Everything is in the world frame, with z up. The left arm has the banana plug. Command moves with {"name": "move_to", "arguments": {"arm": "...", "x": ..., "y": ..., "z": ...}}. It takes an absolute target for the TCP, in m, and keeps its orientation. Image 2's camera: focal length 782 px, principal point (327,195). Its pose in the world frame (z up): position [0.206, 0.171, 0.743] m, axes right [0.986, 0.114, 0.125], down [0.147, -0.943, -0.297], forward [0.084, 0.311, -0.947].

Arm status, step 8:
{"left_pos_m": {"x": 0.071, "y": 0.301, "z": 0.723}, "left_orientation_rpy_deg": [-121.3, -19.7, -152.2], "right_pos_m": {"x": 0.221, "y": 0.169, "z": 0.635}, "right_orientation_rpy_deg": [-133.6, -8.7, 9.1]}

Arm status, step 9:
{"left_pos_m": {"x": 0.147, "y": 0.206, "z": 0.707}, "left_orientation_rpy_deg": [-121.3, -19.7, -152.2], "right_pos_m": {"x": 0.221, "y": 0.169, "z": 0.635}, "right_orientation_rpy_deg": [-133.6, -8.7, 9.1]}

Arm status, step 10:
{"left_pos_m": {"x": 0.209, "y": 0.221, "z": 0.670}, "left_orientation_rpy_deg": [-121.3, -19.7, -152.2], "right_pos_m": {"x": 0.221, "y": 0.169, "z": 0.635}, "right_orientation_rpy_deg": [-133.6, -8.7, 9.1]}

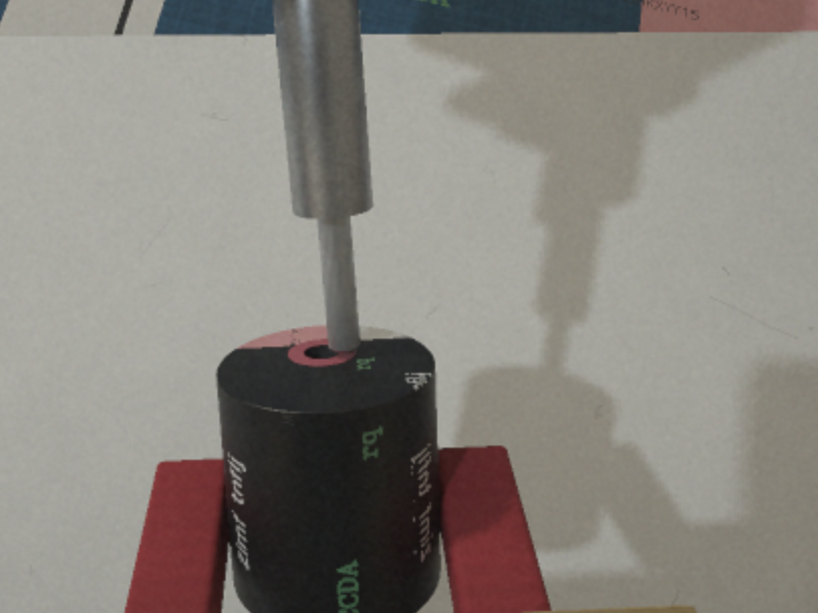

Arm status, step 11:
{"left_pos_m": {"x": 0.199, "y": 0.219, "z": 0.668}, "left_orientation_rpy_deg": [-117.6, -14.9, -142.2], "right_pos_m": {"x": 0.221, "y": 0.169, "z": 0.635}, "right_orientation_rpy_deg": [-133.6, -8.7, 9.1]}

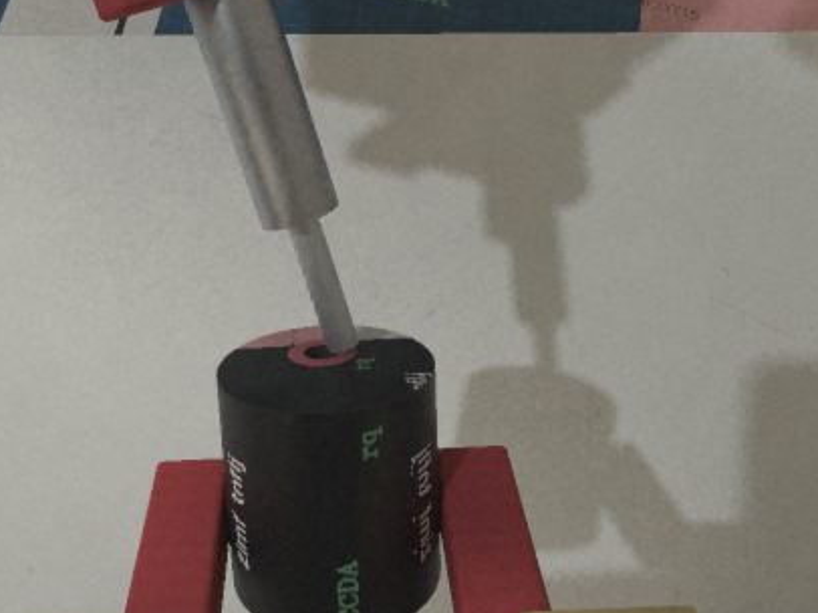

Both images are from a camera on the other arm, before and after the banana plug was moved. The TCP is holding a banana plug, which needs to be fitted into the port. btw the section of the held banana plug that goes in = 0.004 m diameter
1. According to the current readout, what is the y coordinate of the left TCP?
0.219 m

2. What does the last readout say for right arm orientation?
[-133.6, -8.7, 9.1]

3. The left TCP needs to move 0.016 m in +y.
{"name": "move_to", "arguments": {"arm": "left", "x": 0.199, "y": 0.235, "z": 0.668}}
